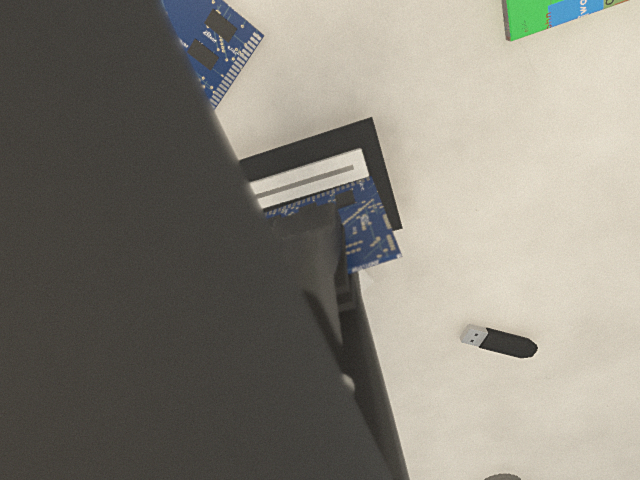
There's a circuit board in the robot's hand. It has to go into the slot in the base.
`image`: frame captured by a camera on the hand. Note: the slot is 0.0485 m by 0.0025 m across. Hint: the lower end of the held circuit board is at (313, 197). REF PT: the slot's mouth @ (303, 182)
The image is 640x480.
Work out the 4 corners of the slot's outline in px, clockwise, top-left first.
(253, 194), (352, 164), (354, 169), (255, 199)

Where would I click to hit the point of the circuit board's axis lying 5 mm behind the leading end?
(313, 202)

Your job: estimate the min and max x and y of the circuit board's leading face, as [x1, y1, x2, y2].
[257, 176, 371, 218]

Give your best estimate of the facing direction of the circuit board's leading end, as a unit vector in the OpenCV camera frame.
[-0.01, -0.44, 0.90]

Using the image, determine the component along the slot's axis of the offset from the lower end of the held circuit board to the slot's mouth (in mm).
31 mm

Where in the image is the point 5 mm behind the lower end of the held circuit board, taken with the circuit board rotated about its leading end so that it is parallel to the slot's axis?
(313, 203)

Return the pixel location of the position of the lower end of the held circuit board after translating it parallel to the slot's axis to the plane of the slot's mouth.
(315, 167)

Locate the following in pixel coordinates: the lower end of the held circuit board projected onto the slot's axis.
(299, 214)

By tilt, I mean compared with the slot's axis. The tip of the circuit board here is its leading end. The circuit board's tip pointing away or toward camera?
away

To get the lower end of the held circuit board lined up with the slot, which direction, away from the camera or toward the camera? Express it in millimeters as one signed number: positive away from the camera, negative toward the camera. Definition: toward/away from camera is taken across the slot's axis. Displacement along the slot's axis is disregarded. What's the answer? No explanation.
8

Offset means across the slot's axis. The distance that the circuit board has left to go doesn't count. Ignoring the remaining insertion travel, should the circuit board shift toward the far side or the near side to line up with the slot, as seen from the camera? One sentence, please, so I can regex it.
It should shift toward the far side.

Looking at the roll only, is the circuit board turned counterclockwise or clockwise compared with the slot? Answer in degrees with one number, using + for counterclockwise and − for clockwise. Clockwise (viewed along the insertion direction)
1
